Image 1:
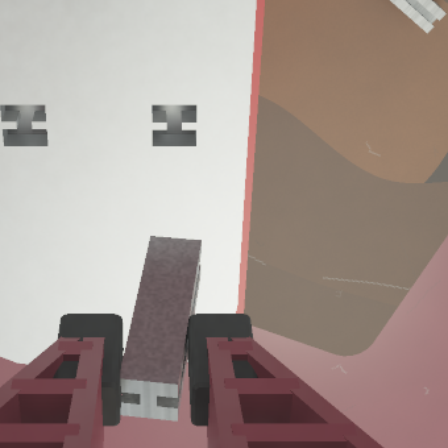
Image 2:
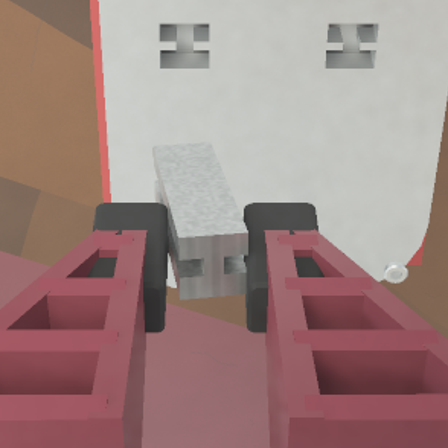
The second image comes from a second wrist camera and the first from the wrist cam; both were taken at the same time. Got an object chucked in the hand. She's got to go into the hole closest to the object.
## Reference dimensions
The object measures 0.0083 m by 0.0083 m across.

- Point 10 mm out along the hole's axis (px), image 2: [183, 72]
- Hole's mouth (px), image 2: [184, 46]
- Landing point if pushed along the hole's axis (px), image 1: [171, 139]
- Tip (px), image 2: [182, 170]
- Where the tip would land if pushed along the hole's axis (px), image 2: [187, 30]
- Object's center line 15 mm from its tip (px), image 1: [163, 323]
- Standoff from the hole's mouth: 45.4 mm
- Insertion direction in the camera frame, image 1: [-0.01, -0.57, 0.82]
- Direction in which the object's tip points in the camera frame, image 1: [0.14, -0.71, 0.69]
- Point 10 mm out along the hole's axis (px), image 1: [175, 147]
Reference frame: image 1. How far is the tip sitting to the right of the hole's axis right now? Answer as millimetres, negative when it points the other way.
-0.6
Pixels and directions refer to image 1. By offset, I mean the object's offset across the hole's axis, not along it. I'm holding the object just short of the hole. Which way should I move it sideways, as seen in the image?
Right.
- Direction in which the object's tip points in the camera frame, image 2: [-0.15, -0.40, 0.90]
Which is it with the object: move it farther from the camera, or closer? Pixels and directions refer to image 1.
Move it closer to the camera, 3.0 mm.
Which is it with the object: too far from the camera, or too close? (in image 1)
Too far from the camera, 3.0 mm.
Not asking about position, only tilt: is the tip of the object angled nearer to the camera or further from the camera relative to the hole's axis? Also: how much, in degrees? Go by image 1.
11° nearer
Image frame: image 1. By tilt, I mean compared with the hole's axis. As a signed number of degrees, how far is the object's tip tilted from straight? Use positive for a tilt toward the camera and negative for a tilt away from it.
+11°
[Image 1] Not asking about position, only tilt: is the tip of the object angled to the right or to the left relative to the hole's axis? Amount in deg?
9° right
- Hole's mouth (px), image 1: [174, 125]
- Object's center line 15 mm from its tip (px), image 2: [196, 214]
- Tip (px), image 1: [175, 256]
